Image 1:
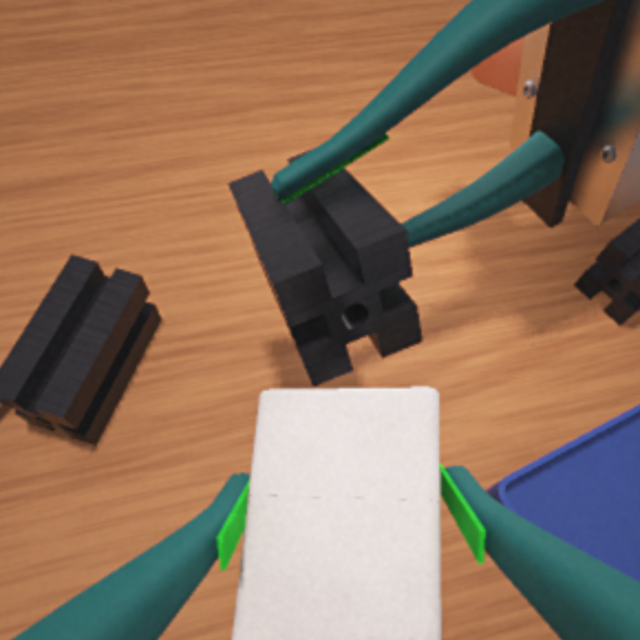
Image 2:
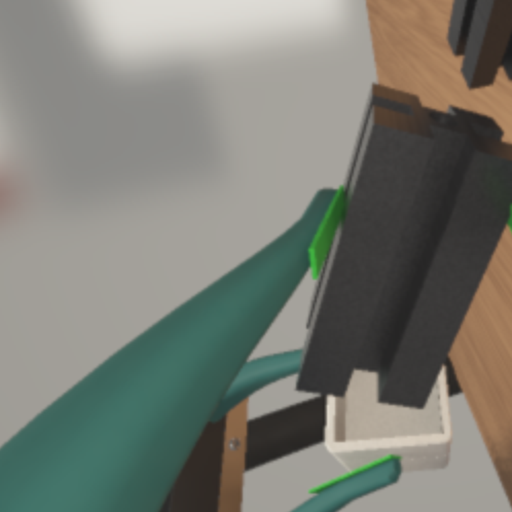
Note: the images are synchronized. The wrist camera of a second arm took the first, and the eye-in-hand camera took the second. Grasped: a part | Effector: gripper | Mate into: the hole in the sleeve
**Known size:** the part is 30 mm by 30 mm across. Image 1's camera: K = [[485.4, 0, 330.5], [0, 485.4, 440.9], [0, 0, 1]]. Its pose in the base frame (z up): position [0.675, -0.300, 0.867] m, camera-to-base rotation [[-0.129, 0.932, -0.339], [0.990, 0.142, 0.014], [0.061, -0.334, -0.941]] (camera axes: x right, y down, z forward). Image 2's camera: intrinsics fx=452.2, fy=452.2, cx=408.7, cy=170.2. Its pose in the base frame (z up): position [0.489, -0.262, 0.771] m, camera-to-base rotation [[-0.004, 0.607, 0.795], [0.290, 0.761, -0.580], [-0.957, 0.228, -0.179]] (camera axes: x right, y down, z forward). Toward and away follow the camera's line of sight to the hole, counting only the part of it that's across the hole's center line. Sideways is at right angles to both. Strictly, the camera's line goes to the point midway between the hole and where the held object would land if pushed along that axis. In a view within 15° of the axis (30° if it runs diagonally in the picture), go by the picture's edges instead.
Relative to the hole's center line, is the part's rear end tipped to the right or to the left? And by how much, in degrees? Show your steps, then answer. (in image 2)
Tip at [362, 349]
50 mm back along its center line: [421, 180]
If it were straight, that would be at [325, 248]
The difference has a component of 119.8 px to the right
At about 5.11 px/mm, that's 119.8 / 5.11 = 23.4 mm
Its rear end leans asin(23.4 / 50) = 28° that way, so its tip points to the left
Final answer: right, 28°
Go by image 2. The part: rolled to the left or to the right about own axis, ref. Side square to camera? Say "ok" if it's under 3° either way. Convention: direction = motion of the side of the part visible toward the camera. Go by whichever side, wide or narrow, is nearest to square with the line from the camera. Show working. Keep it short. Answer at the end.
Across its tip, its midline runs from [303, 339] to [417, 359]
Square to the camera, that would run from [307, 329] to [417, 370]
So it's rolled about 14° to the right
Final answer: right
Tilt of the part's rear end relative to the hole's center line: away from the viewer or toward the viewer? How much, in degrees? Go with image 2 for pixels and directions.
away, 19°
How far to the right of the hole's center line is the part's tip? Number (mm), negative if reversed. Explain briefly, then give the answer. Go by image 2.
Tip at [362, 349], hole at [387, 379]
Gap along the axis ≈ 23.9 mm
Pushed straight in, it lands at [372, 378]
Its miss has a component of 13.7 px to the left
Scale that way ≈ 3.45 px/mm
Offset = 13.7 / 3.45 = 4.0 mm
Final answer: -4.0
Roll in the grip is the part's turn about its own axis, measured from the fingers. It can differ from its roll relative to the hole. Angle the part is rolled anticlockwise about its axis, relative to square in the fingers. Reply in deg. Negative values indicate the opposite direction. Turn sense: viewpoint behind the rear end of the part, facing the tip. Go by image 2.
5
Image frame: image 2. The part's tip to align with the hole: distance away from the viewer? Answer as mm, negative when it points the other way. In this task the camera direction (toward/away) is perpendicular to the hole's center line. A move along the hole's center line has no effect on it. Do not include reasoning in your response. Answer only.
-2.0
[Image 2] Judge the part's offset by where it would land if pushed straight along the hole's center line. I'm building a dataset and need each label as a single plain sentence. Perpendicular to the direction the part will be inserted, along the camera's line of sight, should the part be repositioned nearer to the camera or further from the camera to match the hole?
It should be repositioned nearer to the camera.
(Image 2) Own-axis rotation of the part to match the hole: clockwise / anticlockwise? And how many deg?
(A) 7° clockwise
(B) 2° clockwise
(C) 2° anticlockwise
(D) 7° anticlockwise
C
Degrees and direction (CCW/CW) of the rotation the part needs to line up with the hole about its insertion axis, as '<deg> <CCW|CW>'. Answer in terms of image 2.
2 CCW
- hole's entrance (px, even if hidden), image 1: [356, 420]
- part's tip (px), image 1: [355, 316]
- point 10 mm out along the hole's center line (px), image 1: [358, 379]
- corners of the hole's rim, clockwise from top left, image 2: [337, 333], [433, 325], [443, 433], [333, 442]
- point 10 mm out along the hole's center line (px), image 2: [383, 368]
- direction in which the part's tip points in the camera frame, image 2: [-0.30, 0.88, 0.37]
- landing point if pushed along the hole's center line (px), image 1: [350, 413]
